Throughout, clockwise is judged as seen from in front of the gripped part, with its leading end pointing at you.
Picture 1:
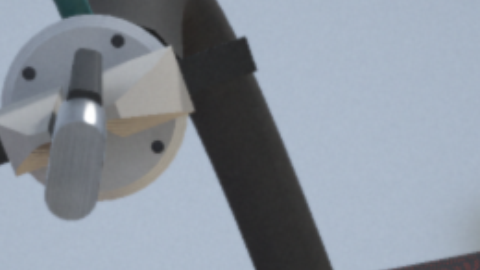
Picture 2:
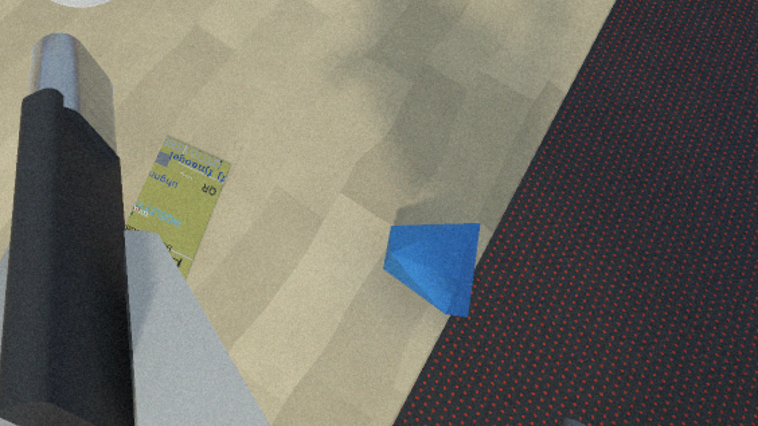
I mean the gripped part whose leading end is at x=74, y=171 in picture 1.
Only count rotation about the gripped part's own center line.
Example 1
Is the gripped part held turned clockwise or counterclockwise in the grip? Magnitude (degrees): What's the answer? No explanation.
31° clockwise
